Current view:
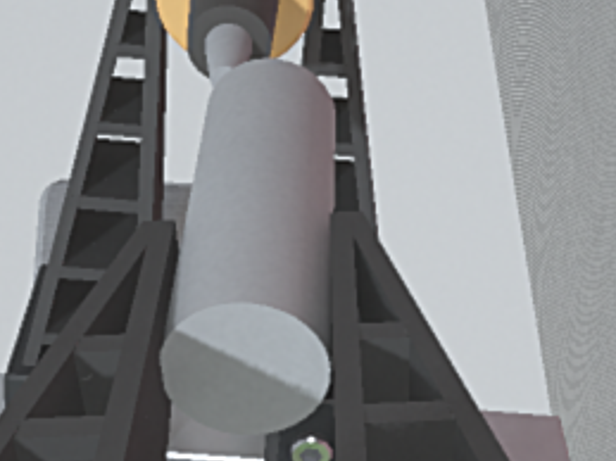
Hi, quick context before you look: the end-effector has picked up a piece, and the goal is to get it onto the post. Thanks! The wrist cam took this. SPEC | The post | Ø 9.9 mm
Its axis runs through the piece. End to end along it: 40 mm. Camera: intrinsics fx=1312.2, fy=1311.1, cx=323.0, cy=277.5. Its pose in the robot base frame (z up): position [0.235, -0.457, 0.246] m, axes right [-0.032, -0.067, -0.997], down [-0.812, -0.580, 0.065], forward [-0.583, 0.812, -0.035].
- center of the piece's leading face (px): (271,115)
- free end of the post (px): (224,79)
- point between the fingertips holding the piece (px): (254,245)
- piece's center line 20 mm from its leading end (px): (259,226)
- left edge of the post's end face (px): (209,78)
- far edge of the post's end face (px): (223,92)
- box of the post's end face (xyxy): [209, 66, 239, 92]
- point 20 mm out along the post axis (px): (211,185)
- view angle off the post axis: 27°
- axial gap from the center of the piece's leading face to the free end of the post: 2 mm
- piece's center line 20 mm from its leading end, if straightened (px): (264,226)
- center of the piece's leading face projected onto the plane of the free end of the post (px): (271,105)

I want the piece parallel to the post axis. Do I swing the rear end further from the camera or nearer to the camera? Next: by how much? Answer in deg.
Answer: 0°

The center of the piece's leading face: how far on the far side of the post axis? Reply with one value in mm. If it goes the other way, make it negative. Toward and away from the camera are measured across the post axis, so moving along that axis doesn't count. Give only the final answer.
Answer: 2

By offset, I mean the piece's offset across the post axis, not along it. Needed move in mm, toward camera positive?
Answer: 2 mm

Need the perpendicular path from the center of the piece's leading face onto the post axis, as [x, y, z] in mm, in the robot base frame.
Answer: [3.1, 0.3, 4.5]

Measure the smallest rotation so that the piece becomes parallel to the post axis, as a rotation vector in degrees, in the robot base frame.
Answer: [1, 0, 0]

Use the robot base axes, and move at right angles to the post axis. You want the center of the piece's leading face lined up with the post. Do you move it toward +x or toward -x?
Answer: +x

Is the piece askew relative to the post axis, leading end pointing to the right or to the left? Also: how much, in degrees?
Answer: right, 1°

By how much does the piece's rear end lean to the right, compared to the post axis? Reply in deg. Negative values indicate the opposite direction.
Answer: -1

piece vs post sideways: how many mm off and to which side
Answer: 5 mm, right
